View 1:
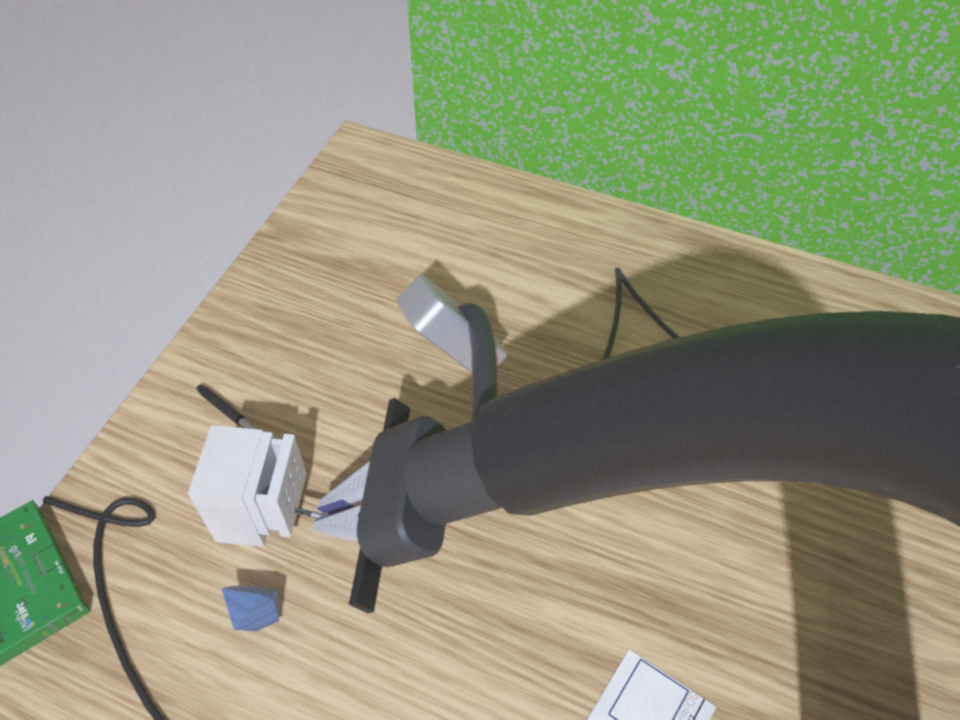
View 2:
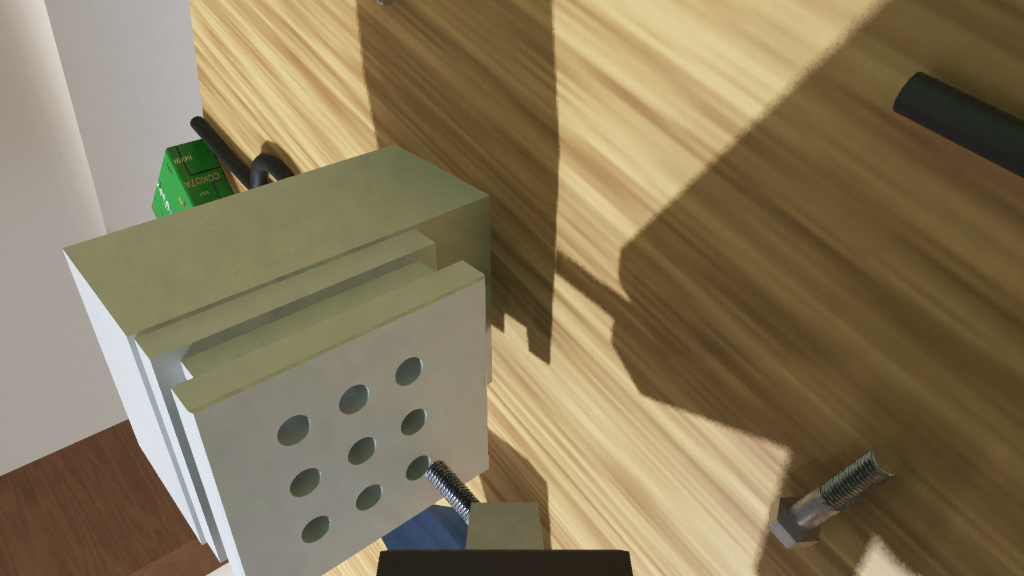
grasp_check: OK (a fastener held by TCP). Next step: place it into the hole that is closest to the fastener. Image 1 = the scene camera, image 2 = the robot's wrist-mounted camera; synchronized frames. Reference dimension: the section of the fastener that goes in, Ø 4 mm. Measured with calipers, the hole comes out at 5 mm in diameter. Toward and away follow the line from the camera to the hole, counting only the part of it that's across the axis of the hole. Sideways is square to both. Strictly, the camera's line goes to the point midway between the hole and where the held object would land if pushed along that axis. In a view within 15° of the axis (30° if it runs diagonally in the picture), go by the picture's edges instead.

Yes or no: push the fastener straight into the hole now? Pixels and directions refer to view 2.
No. Tilt the fastener's rear end 3.9 degrees up in the image and 7.3 degrees towards the camera, pivoting on its tip. Move the fastener 2 mm down in the image and 1 mm towards the camera. Then guide it straight in.
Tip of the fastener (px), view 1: x=294, y=510
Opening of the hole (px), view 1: x=291, y=508
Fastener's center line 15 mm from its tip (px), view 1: x=318, y=515
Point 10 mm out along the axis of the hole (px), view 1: x=307, y=509
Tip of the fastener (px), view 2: x=434, y=468
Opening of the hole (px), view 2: x=418, y=468
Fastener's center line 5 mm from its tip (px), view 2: x=452, y=488
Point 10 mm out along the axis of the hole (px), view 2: x=455, y=504
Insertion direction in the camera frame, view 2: [-0.65, -0.43, 0.62]
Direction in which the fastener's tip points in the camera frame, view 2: [-0.64, -0.55, 0.54]
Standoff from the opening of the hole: 2 mm
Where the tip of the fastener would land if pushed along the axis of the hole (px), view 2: x=427, y=462
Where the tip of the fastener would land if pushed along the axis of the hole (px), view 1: x=291, y=509
